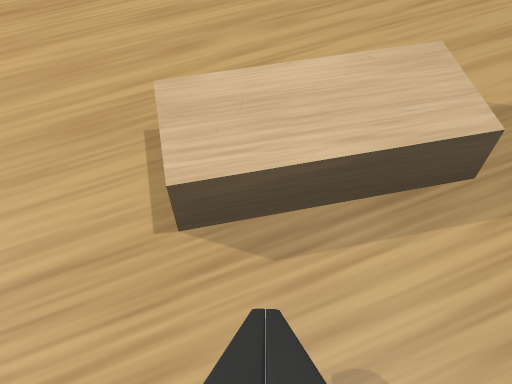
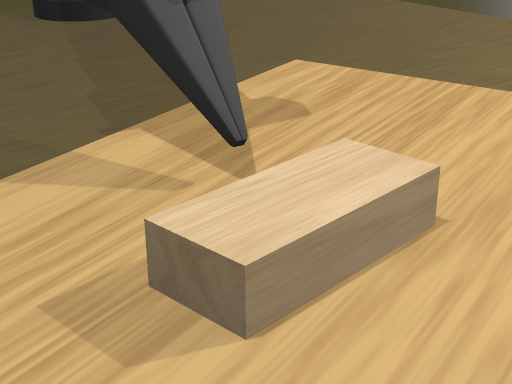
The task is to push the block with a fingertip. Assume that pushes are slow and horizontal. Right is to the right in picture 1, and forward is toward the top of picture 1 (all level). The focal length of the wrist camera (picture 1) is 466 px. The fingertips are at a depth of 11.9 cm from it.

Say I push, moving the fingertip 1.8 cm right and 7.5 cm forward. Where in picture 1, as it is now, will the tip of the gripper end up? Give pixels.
[313, 110]

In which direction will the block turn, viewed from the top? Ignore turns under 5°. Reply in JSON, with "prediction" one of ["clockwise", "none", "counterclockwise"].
{"prediction": "clockwise"}
